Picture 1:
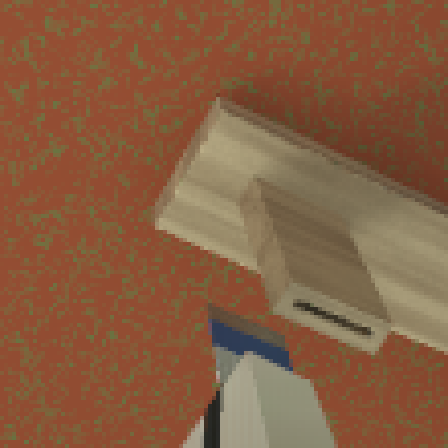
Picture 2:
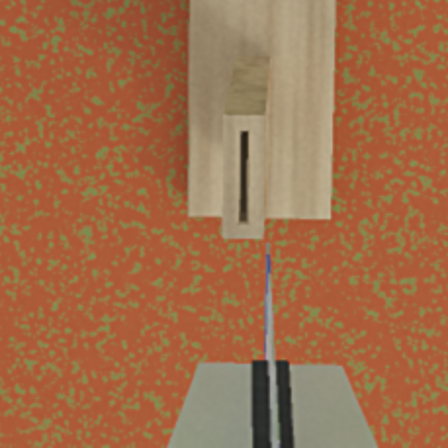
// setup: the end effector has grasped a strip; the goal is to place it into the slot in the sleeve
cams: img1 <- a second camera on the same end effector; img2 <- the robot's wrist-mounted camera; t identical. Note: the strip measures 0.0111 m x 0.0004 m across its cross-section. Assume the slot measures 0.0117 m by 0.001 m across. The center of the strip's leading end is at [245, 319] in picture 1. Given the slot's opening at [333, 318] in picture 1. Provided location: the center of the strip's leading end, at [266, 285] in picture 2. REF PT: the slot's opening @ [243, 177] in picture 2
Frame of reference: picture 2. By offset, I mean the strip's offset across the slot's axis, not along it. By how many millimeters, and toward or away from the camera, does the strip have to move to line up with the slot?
12.0 mm toward the camera.

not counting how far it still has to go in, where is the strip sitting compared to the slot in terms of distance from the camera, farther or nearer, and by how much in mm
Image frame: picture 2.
farther, 12.0 mm

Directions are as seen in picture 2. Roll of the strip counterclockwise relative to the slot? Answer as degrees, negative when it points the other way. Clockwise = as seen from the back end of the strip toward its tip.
0

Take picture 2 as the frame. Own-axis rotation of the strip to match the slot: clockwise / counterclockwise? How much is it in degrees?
0°

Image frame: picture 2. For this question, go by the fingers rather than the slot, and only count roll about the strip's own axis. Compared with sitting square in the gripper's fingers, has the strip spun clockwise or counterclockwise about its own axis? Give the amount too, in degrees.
0°

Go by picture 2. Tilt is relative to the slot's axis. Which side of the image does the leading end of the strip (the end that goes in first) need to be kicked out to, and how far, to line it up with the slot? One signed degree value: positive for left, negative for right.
-2°

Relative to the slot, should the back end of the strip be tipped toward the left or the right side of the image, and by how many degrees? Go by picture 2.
Toward the left side, 2 degrees

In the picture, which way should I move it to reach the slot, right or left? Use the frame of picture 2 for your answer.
left

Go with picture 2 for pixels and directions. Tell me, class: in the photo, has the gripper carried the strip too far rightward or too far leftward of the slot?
It has carried it too far rightward.
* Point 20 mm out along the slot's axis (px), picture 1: [366, 400]
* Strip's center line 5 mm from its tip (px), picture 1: [249, 340]
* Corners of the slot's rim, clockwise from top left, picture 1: [297, 299], [373, 331], [369, 337], [293, 305]
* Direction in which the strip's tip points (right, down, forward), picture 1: [-0.09, -0.30, 0.95]
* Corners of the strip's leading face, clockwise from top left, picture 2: [265, 242], [269, 242], [267, 328], [263, 328]
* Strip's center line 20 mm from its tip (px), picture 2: [269, 356]
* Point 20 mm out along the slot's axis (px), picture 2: [236, 231]
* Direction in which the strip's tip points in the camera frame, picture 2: [0.00, -0.15, 0.99]
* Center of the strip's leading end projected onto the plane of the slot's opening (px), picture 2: [267, 272]
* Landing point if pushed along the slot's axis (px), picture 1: [240, 303]

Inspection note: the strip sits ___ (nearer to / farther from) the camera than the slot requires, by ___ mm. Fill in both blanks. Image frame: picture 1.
Nearer to, 6.7 mm

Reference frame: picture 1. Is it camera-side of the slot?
Yes.
